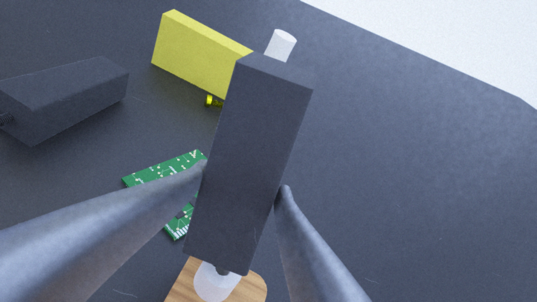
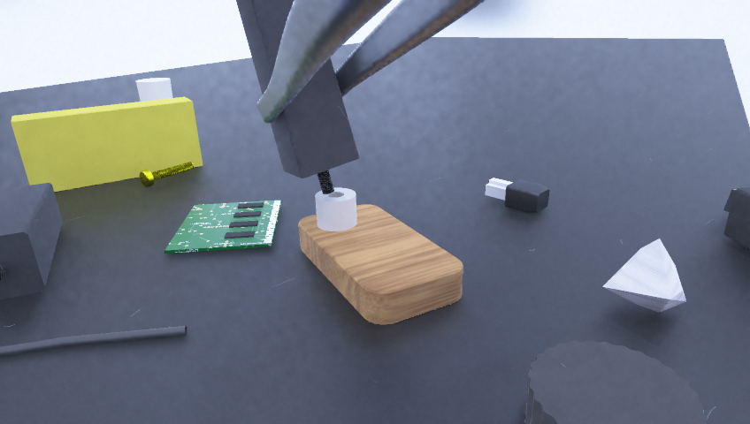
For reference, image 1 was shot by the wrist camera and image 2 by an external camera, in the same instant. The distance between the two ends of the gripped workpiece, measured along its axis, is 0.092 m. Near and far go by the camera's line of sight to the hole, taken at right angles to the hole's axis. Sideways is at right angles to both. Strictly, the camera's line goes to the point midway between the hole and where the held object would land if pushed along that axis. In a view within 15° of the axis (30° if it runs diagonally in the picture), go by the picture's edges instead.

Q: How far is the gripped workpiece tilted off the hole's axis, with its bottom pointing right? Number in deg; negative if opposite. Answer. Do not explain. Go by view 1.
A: 10
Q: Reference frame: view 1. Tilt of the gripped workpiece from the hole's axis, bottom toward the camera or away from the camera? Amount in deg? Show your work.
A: Bottom at (217,262)
50 mm back along its center line: (246,173)
If it were straight, that would be at (261,192)
The difference has a component of 9.9 px away from the camera
At about 1.75 px/mm, that's 9.9 / 1.75 = 5.7 mm
Its upper end leans asin(5.7 / 50) = 7° that way, so its bottom points toward the camera
Answer: toward, 7°
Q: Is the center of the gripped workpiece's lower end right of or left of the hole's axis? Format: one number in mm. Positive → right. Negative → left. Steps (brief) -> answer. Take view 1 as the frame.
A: Bottom at (217,262), hole at (223,267)
Gap along the axis ≈ 1.9 mm
Pushed straight in, it lands at (216,264)
Its miss has a component of 7.5 px left
Scale that way ≈ 2.18 px/mm
Offset = 7.5 / 2.18 = 3.4 mm
Answer: -3.4
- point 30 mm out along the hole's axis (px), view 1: (247,230)
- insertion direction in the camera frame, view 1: [-0.41, 0.71, 0.56]
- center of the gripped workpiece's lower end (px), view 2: (328,192)
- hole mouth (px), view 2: (335,194)
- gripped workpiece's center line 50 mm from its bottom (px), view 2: (298,85)
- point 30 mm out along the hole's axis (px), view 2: (331,131)
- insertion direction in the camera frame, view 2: [0.03, 0.93, 0.38]
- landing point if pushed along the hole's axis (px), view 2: (328,196)
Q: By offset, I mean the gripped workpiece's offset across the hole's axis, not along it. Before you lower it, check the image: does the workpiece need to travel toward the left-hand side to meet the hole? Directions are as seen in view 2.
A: No
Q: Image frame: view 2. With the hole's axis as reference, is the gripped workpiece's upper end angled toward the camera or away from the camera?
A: away
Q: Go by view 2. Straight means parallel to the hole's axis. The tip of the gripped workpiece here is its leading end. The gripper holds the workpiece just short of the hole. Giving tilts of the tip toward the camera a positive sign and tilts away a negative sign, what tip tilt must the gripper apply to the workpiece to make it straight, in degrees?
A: -4°
